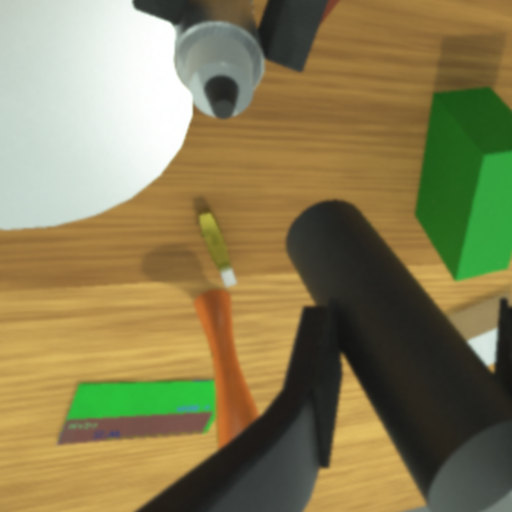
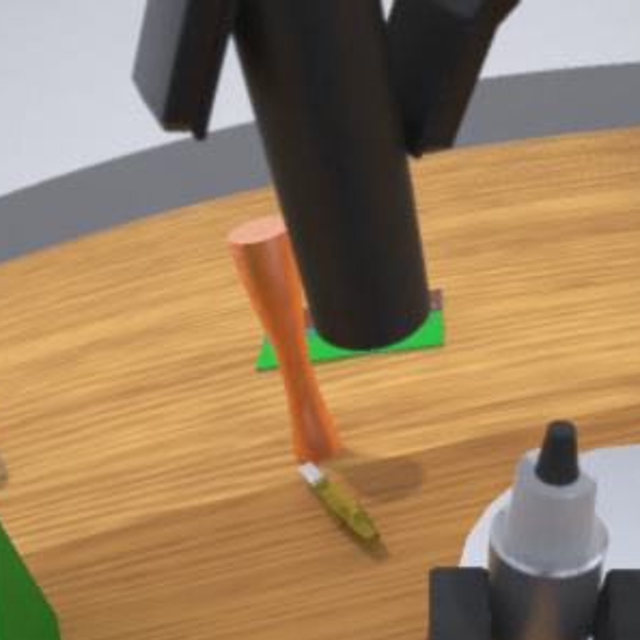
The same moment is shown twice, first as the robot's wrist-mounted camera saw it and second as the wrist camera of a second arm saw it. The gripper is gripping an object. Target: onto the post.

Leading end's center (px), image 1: (326, 236)
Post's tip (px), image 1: (223, 109)
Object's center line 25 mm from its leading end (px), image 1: (378, 313)
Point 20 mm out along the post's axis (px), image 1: (228, 173)
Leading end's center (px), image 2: (371, 312)
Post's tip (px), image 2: (561, 428)
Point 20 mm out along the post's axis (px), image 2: (576, 293)
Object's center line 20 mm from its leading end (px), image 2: (345, 192)
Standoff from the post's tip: 0.0087 m
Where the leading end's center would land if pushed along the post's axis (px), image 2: (374, 365)
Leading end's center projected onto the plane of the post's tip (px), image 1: (319, 209)
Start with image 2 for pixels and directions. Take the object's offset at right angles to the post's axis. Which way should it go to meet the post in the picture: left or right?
Right
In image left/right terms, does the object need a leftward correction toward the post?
No
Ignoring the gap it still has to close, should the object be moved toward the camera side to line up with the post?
Yes
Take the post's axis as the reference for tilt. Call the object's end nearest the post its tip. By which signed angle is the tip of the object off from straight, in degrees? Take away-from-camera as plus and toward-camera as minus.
+11°
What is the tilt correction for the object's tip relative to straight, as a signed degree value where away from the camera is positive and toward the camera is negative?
-11°
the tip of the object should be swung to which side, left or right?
left
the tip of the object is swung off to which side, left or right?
right
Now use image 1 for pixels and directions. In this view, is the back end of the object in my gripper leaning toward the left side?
No
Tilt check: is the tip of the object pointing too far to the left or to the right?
left
